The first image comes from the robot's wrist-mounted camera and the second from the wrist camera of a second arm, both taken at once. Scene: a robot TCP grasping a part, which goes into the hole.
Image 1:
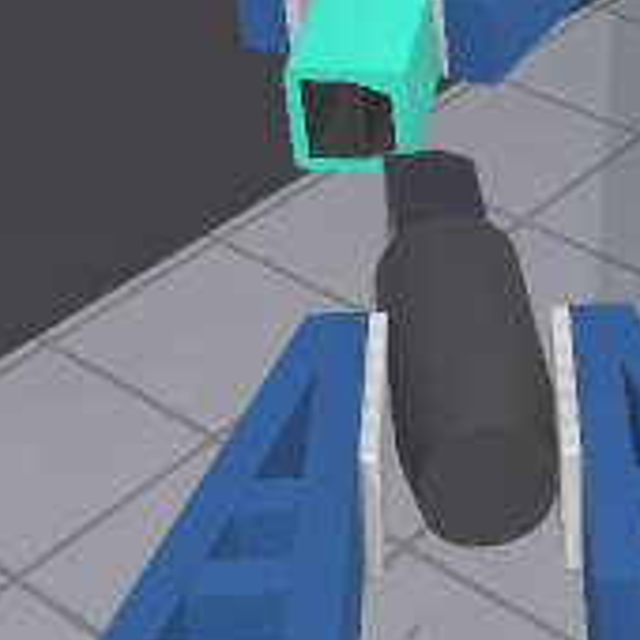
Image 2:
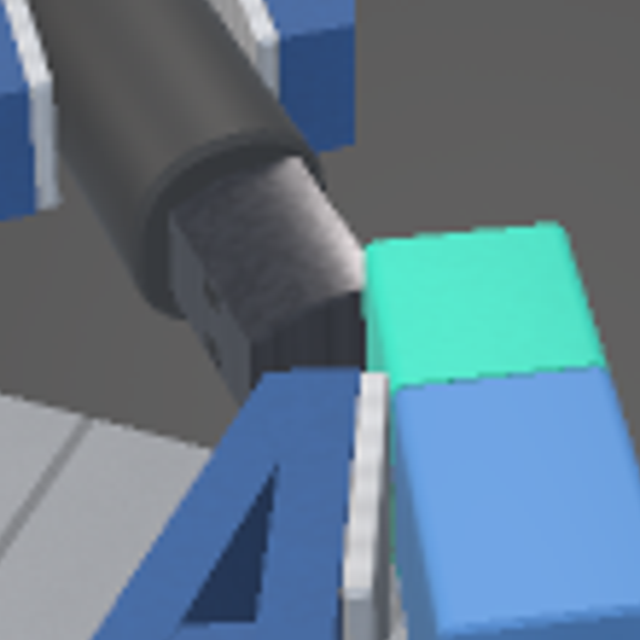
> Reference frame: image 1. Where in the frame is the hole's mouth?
(349, 121)
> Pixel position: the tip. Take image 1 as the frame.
(429, 191)
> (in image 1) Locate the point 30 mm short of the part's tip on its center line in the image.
(479, 438)
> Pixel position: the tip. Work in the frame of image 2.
(320, 368)
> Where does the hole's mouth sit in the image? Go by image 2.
(467, 329)
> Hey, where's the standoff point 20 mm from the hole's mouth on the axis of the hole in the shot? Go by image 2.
(421, 140)
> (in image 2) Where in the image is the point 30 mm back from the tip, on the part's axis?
(121, 54)
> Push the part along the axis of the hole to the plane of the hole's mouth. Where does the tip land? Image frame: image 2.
(326, 408)
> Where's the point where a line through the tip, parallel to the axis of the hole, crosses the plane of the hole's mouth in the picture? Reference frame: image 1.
(437, 159)
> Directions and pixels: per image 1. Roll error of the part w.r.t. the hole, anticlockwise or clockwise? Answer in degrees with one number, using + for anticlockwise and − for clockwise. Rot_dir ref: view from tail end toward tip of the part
-1
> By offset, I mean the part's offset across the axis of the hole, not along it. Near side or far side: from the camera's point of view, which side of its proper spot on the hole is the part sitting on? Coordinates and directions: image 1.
Far side
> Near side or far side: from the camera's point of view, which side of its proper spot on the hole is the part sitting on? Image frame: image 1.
Far side
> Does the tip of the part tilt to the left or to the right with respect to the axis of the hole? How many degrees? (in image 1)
left, 14 deg
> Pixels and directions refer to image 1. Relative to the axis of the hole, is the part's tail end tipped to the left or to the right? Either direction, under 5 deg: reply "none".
right
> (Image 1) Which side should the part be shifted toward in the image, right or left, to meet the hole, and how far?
Left, 8 mm
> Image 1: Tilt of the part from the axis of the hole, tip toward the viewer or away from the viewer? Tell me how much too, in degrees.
away, 14 deg
